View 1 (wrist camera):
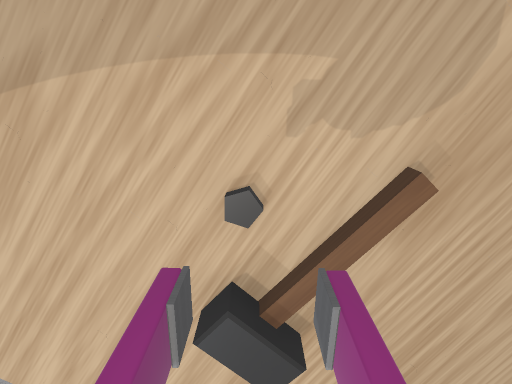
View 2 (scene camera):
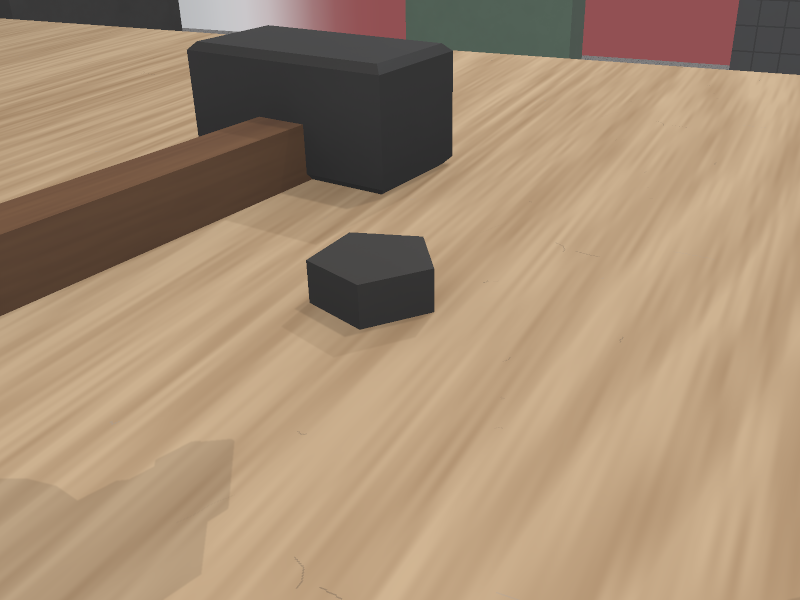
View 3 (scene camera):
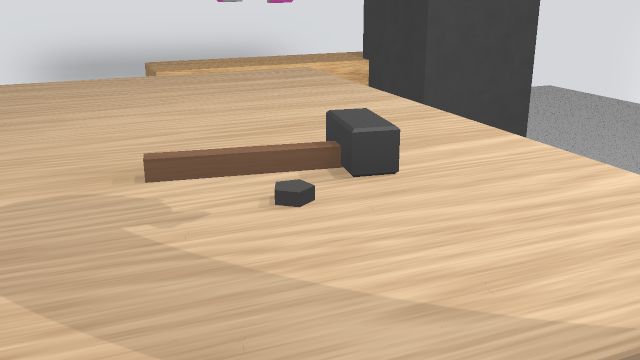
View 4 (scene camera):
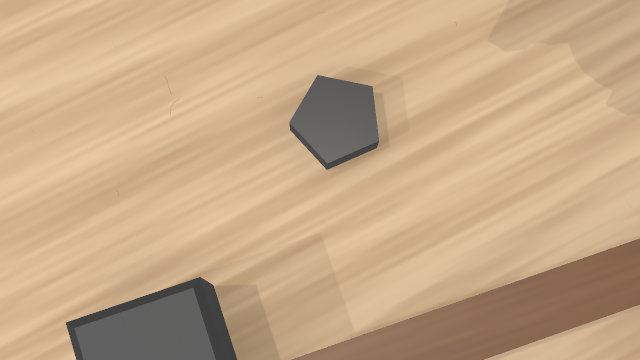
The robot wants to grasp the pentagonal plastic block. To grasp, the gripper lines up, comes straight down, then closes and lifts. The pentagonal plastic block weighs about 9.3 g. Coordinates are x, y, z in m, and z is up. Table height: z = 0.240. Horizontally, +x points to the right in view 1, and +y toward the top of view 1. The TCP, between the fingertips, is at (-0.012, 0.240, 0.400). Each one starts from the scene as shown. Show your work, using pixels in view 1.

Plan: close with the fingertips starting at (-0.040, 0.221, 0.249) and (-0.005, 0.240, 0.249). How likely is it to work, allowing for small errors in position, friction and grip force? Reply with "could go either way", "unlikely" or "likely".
Open fingertips: (222, 198) and (263, 177)
Their height above the table: 0.009 m
Way in: a finger hits the pentagonal plastic block at (224, 205).
Answer: unlikely

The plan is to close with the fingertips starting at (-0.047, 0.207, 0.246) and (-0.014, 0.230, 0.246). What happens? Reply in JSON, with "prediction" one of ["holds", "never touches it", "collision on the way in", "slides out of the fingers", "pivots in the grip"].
Open fingertips: (215, 212) and (252, 187)
Their height above the table: 0.006 m
Way in: clear.
The fingers overlap it by 0.007 m from their tips.
Width at the pads: 0.032 m
Once gripped, the pads press on it head-on.
Weight: about 9.3 g
Center of mass: (242, 206), 0.008 m horizontally from the middle of where it's gripped
The pads can hold that.
Answer: {"prediction": "holds"}

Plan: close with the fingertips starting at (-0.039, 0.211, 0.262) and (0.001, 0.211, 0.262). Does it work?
Open fingertips: (222, 214) and (270, 214)
Their height above the table: 0.022 m
Way in: clear.
Between the pads: nothing. They close 0.009 m short of it.
Answer: No

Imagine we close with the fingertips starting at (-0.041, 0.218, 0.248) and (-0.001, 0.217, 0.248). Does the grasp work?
Open fingertips: (221, 201) and (267, 201)
Their height above the table: 0.008 m
Way in: clear.
The fingers overlap it by 0.005 m from their tips.
Width at the pads: 0.032 m
Once gripped, the pads press on it head-on.
Weight: about 9.3 g
Center of mass: (242, 206), 0.005 m horizontally from the middle of where it's gripped
The pads can hold that.
Answer: Yes.

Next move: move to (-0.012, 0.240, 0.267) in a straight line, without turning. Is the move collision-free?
Path of the gripper's tip: (253, 294) to (255, 182)
Height above the table: 0.160 m to 0.027 m
Nothing is in the way.
Answer: Yes
